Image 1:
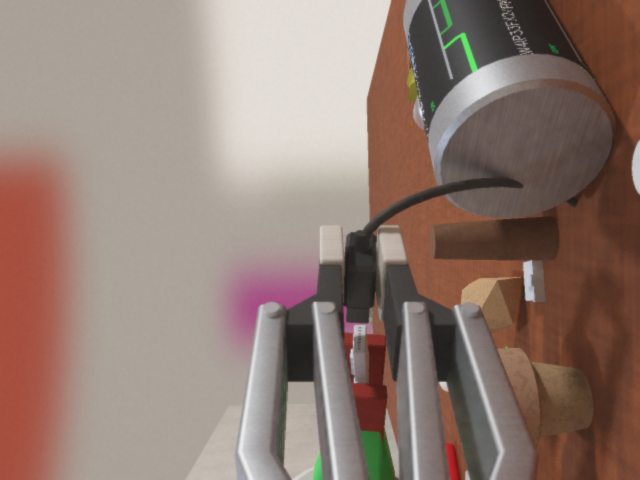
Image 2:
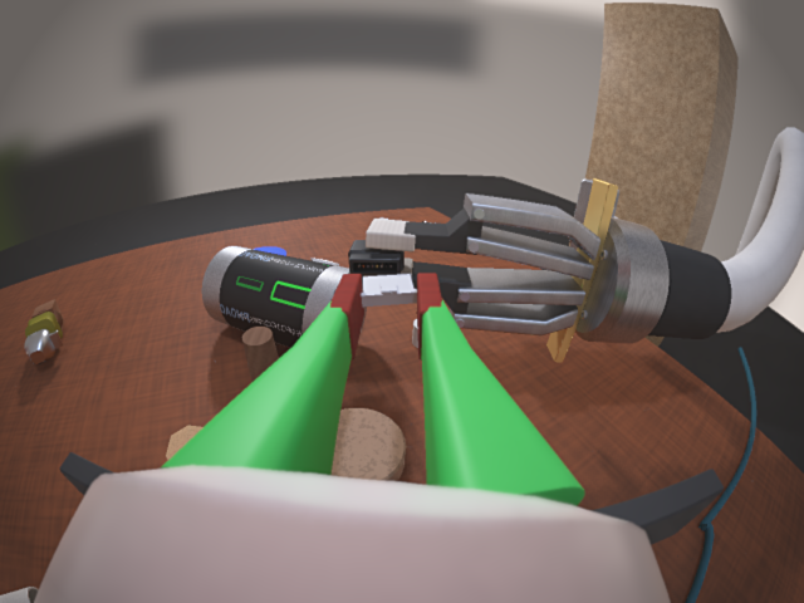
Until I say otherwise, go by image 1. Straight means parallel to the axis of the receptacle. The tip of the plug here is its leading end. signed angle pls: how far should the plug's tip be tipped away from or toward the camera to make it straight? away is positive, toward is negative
-7°
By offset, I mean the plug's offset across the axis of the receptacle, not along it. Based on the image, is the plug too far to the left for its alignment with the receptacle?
No
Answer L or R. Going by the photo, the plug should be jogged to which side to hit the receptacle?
L
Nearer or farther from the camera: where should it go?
farther
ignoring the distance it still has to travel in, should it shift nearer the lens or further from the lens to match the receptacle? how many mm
further from the lens, 5.9 mm
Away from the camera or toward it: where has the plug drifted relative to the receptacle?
Toward it
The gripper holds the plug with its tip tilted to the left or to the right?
The tip is tilted to the left.
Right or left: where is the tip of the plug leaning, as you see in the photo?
left
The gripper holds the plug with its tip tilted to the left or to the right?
The tip is tilted to the left.
